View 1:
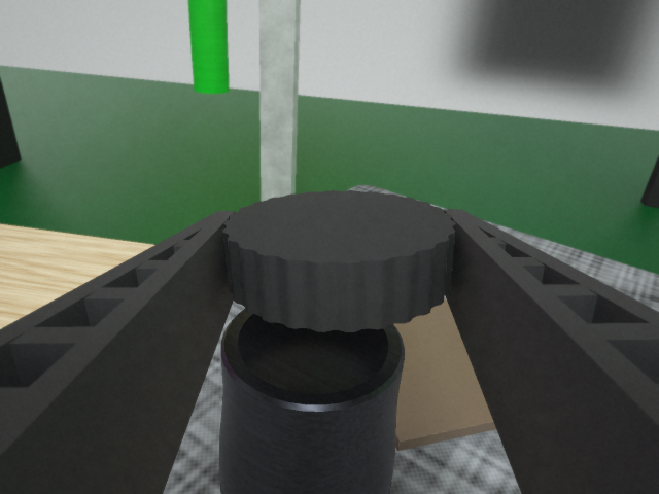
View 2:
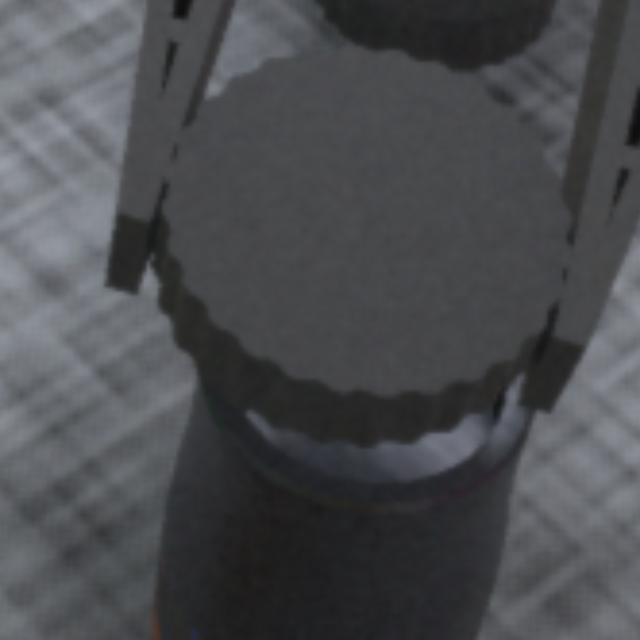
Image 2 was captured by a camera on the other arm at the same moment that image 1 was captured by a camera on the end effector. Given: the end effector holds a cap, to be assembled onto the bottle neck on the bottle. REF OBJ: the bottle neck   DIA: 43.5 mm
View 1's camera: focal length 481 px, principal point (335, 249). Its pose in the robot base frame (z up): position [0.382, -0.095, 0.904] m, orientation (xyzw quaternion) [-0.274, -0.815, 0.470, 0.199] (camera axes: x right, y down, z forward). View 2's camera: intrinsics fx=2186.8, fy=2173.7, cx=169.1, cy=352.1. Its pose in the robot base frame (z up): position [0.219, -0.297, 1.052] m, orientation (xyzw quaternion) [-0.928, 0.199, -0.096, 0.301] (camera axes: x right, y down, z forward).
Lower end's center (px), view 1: (339, 275)
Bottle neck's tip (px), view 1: (314, 338)
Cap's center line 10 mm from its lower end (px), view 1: (339, 232)
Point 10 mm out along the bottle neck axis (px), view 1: (315, 303)
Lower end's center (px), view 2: (349, 270)
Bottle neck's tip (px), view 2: (369, 365)
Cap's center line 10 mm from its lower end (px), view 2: (364, 227)
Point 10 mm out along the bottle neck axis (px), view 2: (380, 318)
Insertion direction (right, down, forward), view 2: [-0.06, 0.60, 0.80]
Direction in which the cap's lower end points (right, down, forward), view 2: [-0.10, 0.48, 0.87]
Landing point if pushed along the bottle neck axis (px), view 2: (332, 357)
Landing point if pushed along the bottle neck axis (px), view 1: (334, 338)
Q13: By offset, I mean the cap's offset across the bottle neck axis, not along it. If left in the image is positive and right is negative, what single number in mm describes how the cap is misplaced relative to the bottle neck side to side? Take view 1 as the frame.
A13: -5 mm
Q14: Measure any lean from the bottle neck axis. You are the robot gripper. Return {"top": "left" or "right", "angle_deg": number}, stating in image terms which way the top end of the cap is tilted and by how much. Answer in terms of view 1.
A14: {"top": "left", "angle_deg": 4.5}
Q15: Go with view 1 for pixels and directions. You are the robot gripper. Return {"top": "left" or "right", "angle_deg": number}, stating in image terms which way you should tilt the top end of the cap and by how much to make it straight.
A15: {"top": "right", "angle_deg": 4.5}
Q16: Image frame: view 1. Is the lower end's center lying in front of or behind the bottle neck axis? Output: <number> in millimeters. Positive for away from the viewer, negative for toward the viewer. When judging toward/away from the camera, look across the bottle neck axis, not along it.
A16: 0
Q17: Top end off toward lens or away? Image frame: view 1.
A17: away
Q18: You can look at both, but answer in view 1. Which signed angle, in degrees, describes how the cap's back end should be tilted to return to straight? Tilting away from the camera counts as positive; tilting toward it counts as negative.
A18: -7.2°
